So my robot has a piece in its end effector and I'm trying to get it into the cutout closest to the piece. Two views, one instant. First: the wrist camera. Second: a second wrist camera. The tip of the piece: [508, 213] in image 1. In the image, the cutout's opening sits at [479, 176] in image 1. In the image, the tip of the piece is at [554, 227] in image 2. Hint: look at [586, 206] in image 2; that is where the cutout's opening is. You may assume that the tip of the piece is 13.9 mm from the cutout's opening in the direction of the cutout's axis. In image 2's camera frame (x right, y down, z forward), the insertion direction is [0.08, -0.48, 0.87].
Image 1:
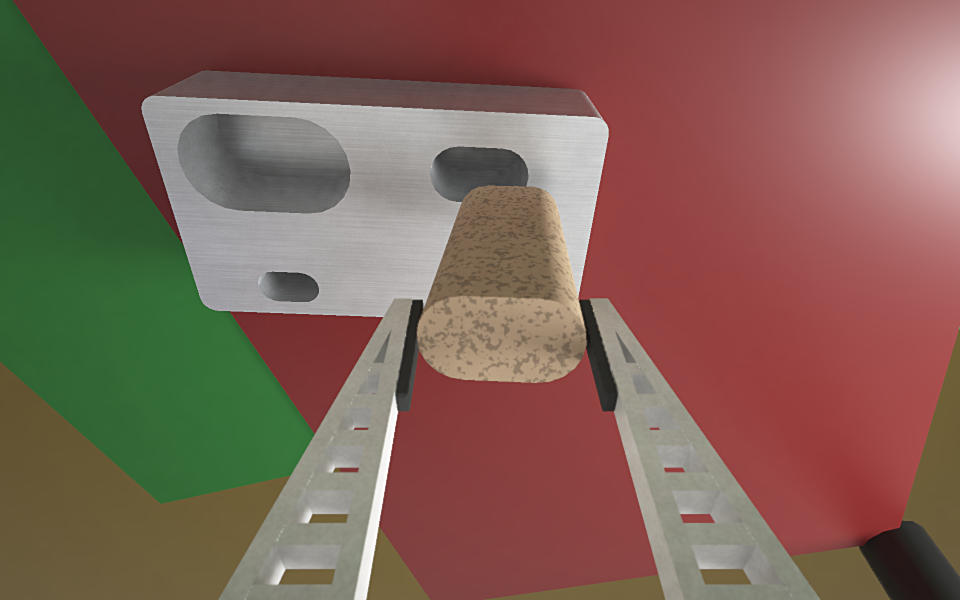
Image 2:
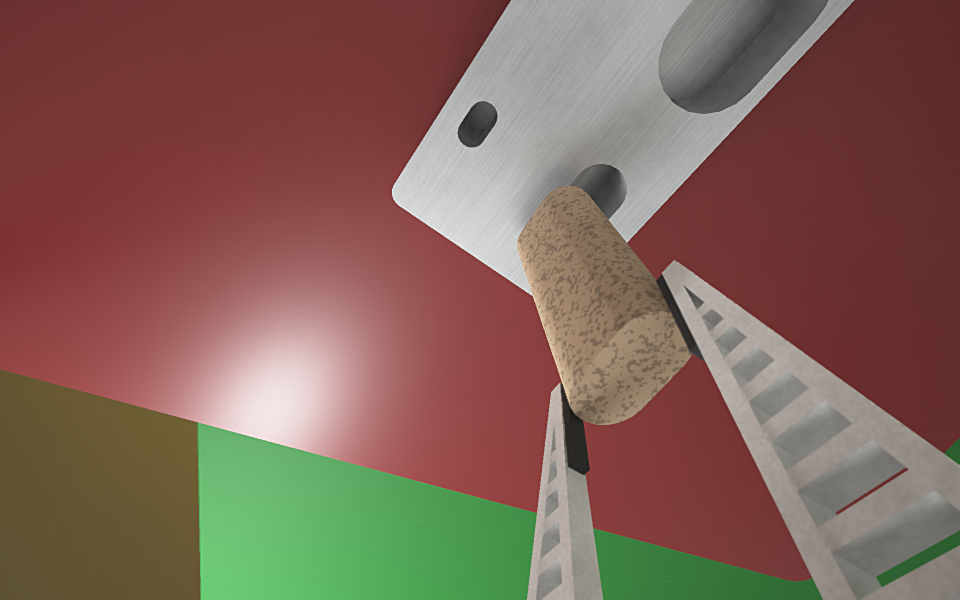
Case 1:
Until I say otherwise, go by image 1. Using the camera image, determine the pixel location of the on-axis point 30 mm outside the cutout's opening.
[479, 211]
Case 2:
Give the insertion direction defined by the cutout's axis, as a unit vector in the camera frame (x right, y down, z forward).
[0.00, -0.57, 0.82]
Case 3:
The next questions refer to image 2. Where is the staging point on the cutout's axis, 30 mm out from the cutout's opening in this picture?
[594, 234]
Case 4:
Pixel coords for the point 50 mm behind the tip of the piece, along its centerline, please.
[588, 292]
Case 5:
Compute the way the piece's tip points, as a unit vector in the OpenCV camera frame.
[-0.08, -0.50, 0.86]
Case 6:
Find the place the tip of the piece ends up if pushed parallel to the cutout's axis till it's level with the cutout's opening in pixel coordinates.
[552, 215]
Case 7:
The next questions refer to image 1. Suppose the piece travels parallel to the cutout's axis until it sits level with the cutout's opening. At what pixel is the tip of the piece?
[507, 198]
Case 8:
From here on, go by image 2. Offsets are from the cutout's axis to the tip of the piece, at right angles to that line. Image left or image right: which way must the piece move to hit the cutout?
Image right
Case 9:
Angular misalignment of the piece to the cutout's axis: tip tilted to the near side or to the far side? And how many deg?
Near side, 3.7°
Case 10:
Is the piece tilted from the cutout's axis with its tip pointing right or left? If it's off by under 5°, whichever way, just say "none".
Left
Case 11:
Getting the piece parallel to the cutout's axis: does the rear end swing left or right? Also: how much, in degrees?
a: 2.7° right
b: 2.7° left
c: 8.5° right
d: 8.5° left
d
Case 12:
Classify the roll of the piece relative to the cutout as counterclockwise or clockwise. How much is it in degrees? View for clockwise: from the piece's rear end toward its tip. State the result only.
Counterclockwise, 2.7°
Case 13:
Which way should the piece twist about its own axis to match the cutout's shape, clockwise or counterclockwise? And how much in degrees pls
Clockwise, 2.7°
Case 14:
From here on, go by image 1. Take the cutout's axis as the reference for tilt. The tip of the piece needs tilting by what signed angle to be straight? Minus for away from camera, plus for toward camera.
+8.6°
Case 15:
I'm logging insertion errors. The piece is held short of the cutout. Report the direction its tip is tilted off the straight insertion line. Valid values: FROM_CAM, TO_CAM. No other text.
FROM_CAM
